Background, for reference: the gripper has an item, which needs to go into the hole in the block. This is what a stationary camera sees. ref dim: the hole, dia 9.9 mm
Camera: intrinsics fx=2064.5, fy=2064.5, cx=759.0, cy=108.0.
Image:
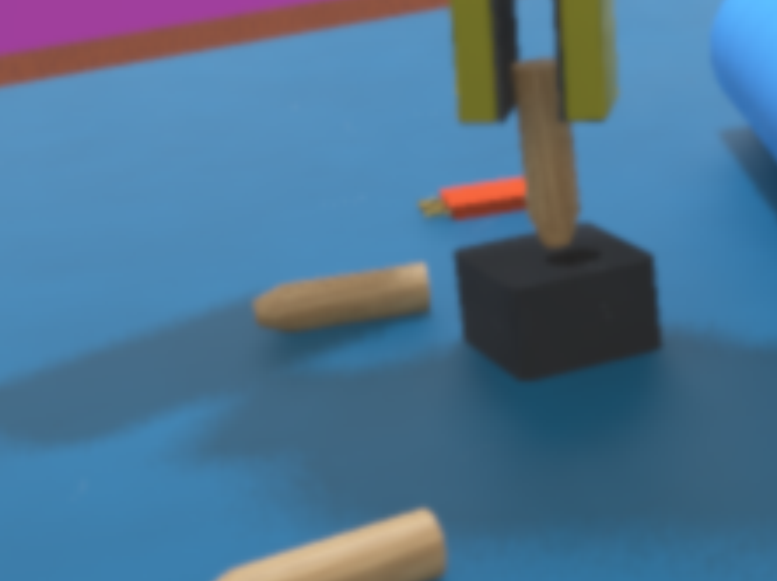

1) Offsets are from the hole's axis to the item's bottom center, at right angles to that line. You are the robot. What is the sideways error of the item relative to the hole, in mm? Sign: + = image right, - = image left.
-3 mm
